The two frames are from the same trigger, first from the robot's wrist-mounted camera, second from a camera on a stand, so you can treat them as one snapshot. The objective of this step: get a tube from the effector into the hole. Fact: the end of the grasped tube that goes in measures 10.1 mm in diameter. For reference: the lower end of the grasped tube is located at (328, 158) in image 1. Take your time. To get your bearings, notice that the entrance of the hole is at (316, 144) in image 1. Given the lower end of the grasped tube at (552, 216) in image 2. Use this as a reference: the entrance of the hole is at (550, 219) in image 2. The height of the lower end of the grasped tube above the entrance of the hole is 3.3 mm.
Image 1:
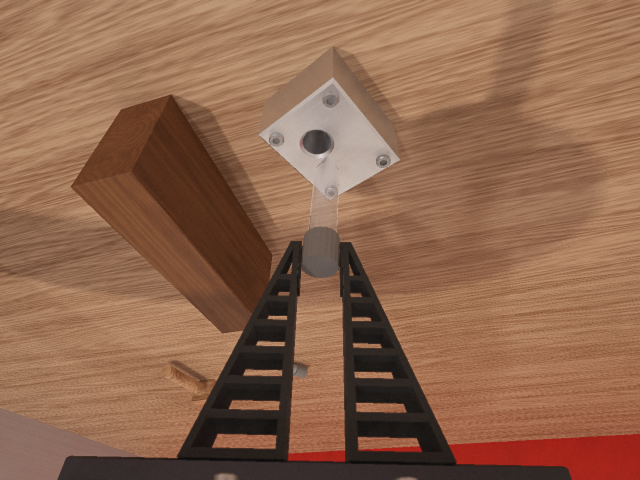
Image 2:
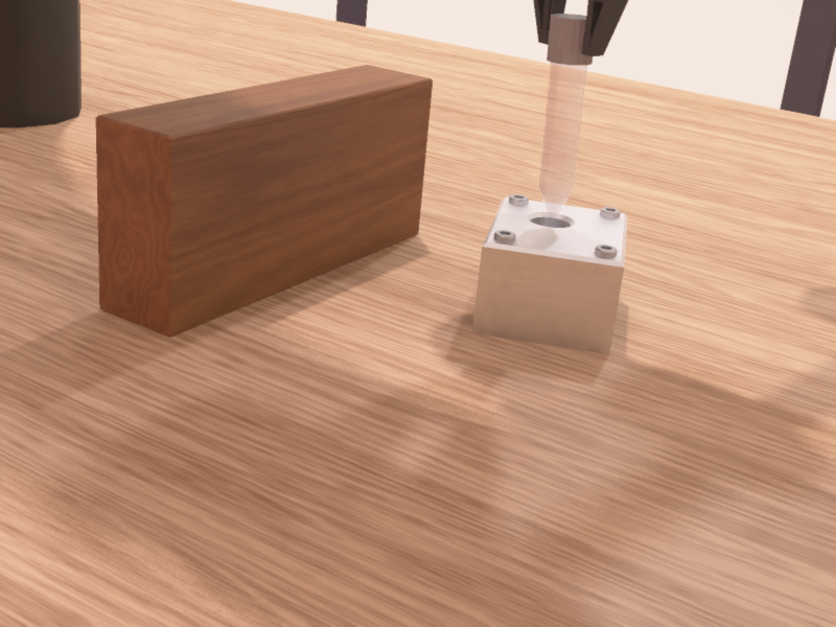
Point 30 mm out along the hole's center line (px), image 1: (315, 193)
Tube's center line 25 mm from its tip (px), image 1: (325, 199)
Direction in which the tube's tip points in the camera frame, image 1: [0.06, -0.76, 0.65]
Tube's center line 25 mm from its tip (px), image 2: (561, 131)
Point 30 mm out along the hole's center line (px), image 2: (564, 120)
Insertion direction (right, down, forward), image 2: [-0.09, 0.92, 0.39]
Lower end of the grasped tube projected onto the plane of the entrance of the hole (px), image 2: (551, 226)
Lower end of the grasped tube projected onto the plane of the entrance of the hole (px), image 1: (328, 153)
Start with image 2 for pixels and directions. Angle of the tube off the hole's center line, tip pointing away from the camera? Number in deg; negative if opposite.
-2
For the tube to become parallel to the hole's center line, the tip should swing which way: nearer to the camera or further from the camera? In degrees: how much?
2° further
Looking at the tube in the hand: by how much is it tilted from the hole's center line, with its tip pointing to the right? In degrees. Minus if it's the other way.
2
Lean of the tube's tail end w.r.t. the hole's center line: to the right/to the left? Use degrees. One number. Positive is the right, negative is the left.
-2
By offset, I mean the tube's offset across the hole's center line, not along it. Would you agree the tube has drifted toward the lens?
Yes
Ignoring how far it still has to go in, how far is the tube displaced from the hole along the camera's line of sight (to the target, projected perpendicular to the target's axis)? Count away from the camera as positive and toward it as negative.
-6.7 mm
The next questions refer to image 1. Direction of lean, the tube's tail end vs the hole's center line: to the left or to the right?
Left
